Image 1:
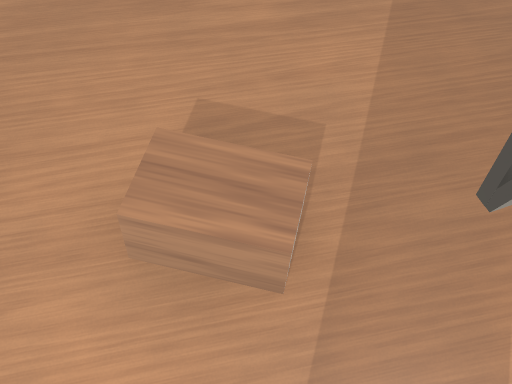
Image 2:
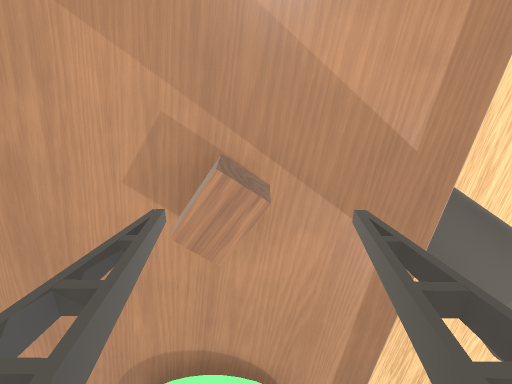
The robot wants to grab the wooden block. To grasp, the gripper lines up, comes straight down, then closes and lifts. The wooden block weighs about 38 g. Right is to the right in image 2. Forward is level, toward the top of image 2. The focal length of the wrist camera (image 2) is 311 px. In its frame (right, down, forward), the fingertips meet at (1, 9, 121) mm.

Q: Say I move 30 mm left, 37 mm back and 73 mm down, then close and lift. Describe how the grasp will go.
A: It's held firmly, and lifts cleanly.

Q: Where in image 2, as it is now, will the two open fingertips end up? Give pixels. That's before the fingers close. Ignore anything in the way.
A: (157, 211) and (269, 211)

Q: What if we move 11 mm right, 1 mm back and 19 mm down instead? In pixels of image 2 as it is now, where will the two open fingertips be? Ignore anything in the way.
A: (202, 197) and (365, 197)

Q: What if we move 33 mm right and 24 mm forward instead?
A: (248, 156) and (454, 157)

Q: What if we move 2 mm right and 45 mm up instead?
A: (122, 300) and (407, 301)

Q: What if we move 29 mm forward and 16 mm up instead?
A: (140, 157) and (379, 158)
